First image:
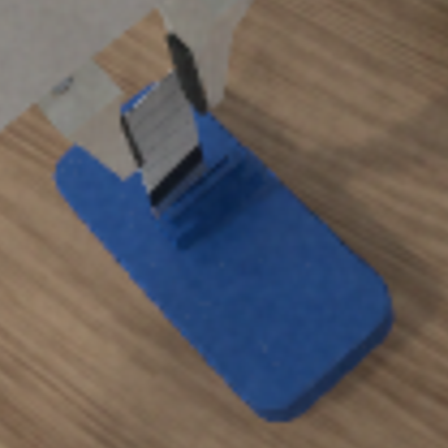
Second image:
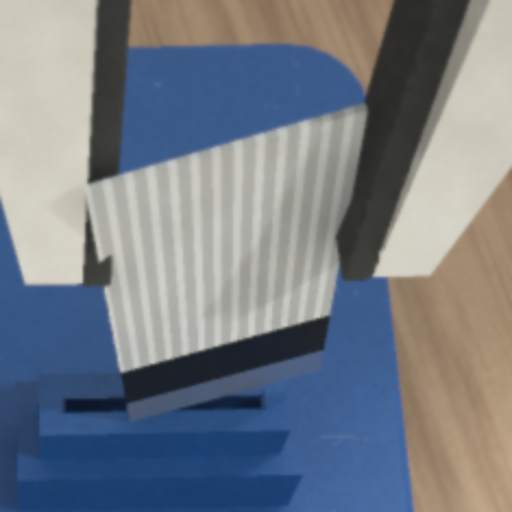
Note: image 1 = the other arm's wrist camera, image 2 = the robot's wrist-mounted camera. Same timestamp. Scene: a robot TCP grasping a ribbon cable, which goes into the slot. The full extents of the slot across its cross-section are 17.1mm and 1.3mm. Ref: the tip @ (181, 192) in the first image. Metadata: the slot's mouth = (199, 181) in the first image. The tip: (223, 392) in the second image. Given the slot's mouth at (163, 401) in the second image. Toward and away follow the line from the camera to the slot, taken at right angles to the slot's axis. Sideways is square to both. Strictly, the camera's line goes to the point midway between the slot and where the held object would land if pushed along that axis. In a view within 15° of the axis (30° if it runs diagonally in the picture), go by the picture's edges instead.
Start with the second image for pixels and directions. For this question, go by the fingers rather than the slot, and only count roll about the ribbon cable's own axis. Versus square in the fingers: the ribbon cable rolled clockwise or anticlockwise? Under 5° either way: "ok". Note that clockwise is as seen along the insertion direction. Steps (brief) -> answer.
Across its tip, its midline runs from (129, 417) to (318, 366)
Square in the fingers, that would run from (126, 399) to (322, 384)
So it's rolled about 12° anticlockwise
Final answer: anticlockwise
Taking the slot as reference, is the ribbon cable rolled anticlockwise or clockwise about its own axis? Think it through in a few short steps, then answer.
Across its tip, its midline runs from (129, 417) to (318, 366)
Matched to the slot, that would run from (126, 400) to (322, 383)
So it's rolled about 11° anticlockwise
Final answer: anticlockwise
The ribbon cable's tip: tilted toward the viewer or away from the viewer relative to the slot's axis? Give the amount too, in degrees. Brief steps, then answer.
Tip at (223, 392)
30 mm back along its center line: (223, 201)
If it were straight, that would be at (291, 166)
The difference has a component of 44.5 px toward the viewer
At about 13.73 px/mm, that's 44.5 / 13.73 = 3.2 mm
Its top leans asin(3.2 / 30) = 6° that way, so its tip points away from the viewer
Final answer: 6° away
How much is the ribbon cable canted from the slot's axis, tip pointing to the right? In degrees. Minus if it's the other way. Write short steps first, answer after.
Tip at (223, 392)
30 mm back along its center line: (223, 201)
If it were straight, that would be at (291, 166)
The difference has a component of 57.1 px to the left
At about 16.09 px/mm, that's 57.1 / 16.09 = 3.5 mm
Its top leans asin(3.5 / 30) = 7° that way, so its tip points to the right
Final answer: 7
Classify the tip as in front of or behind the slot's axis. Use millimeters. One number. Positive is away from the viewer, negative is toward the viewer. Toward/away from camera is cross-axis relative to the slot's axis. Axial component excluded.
1.5
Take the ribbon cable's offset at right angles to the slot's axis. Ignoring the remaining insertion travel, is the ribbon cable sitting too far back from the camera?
Yes.
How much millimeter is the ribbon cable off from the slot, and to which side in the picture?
4.8 mm to the right
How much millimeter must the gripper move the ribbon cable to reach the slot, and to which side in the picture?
4.8 mm to the left
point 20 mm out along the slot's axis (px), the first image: (178, 138)
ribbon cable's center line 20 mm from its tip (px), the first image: (165, 137)
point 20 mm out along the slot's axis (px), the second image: (189, 272)
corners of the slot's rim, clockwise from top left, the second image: (65, 397), (261, 393), (262, 406), (65, 410)
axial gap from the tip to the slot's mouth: 1.5 mm
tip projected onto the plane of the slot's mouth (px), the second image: (220, 399)
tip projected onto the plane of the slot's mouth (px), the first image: (182, 195)
